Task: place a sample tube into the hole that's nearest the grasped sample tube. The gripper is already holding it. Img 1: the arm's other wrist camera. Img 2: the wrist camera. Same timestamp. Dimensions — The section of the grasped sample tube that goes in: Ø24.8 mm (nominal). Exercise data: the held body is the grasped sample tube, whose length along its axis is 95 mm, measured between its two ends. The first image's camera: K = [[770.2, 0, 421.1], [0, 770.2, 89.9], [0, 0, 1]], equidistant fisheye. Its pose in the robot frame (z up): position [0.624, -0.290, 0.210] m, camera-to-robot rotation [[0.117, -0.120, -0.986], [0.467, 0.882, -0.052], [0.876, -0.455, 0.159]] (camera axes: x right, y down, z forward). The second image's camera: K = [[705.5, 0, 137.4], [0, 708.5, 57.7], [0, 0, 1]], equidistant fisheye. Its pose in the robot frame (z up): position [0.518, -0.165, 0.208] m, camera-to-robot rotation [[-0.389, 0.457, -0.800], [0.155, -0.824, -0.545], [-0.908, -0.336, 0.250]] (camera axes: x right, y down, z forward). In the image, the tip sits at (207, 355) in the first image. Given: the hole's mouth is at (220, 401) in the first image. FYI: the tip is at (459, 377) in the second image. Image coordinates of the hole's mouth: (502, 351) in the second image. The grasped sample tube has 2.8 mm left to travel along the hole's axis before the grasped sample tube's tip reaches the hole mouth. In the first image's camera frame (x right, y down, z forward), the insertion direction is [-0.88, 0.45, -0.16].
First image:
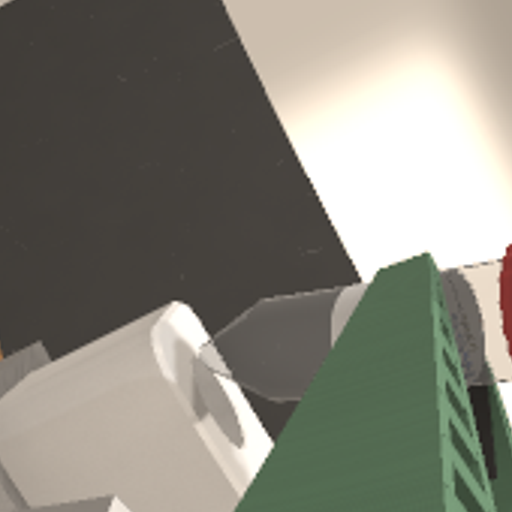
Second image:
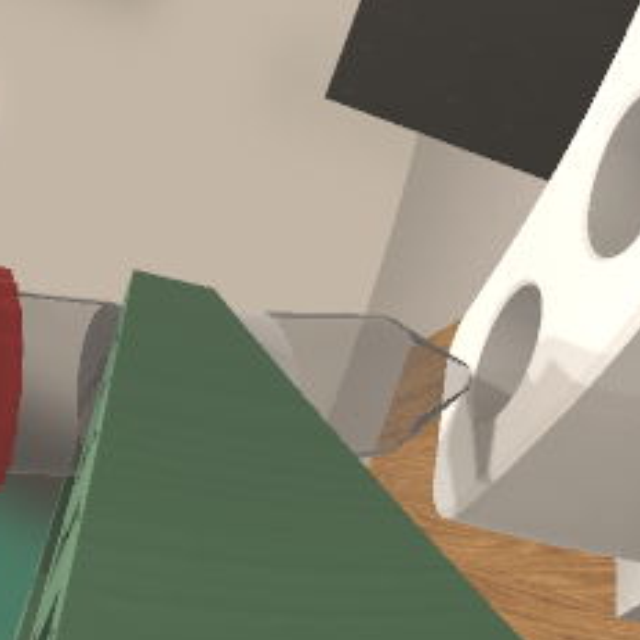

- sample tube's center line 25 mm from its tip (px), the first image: (284, 348)
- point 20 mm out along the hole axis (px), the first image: (288, 367)
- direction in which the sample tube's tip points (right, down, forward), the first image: [-0.88, 0.26, 0.40]
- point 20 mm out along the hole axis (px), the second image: (404, 317)
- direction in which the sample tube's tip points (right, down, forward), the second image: [0.92, 0.20, 0.33]
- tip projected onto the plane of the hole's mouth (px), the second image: (472, 381)
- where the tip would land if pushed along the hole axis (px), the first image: (198, 360)
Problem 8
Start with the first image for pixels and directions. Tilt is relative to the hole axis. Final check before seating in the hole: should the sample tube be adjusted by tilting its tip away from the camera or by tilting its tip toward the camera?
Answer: It should be adjusted by tilting its tip 31° toward the camera.
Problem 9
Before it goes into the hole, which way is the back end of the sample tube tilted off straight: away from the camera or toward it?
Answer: The back end is tilted 31° toward the camera.
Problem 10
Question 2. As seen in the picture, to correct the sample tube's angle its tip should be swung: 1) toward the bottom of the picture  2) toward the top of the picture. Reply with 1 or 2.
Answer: 1
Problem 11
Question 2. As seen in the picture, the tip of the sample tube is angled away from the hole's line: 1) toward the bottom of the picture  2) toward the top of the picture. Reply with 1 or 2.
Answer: 2
